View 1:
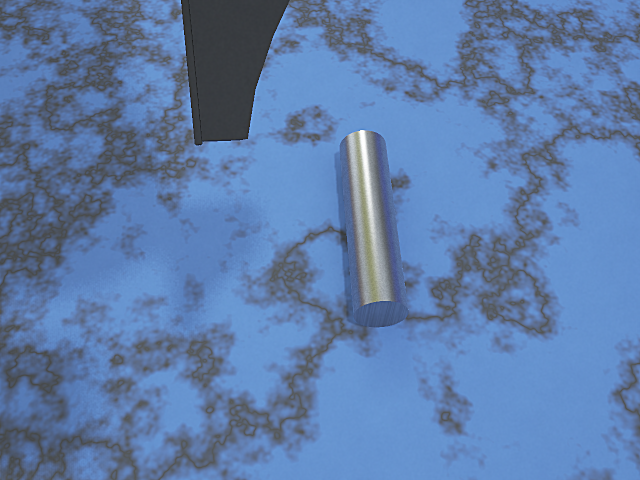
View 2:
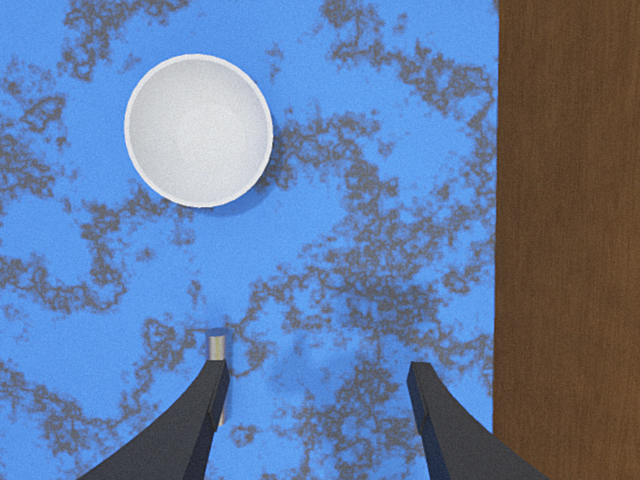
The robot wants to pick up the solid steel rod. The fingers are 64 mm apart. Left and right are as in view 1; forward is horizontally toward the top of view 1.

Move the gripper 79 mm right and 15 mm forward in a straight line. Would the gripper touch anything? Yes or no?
No
